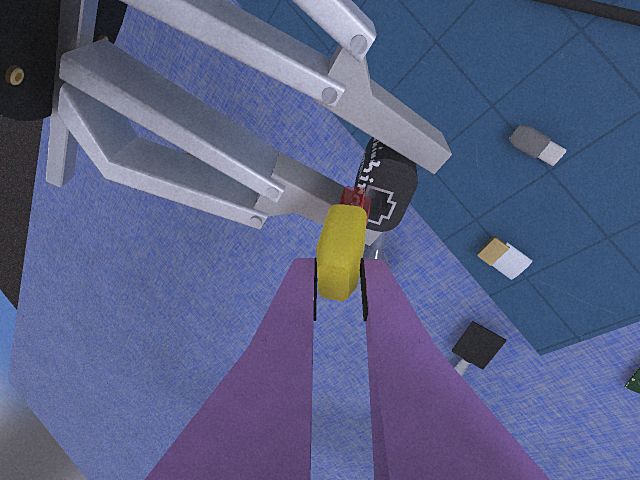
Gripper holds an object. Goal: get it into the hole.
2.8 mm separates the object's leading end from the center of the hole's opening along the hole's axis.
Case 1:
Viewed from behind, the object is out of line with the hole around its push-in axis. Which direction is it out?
Counterclockwise
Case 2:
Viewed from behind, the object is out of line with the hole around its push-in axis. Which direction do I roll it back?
Clockwise
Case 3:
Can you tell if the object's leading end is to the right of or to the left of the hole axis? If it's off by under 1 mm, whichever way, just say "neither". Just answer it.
left
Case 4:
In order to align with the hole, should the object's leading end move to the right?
yes
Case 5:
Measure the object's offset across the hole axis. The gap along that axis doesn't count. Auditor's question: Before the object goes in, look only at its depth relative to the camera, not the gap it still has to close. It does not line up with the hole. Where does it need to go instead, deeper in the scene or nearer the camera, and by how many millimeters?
Deeper in the scene, 2.5 mm
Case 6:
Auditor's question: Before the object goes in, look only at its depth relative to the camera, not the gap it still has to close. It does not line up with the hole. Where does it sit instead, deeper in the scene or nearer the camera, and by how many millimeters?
Nearer the camera, 2.5 mm
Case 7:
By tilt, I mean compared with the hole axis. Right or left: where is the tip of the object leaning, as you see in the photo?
right
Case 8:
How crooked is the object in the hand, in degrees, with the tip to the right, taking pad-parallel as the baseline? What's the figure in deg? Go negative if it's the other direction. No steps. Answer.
12
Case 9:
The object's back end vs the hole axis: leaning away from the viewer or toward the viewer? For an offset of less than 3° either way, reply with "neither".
away
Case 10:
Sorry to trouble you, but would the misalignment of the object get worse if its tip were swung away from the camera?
No
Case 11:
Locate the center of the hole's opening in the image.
(374, 205)
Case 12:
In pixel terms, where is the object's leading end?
(354, 200)
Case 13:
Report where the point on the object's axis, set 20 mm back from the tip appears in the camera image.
(344, 239)
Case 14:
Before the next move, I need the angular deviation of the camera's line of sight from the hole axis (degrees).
32°
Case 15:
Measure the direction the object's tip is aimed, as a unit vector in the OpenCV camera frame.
[0.21, -0.65, 0.73]
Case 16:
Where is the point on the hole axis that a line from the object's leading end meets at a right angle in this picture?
(373, 209)
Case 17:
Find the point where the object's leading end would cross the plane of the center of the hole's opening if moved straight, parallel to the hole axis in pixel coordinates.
(355, 196)
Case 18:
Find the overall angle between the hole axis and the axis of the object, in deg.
5°
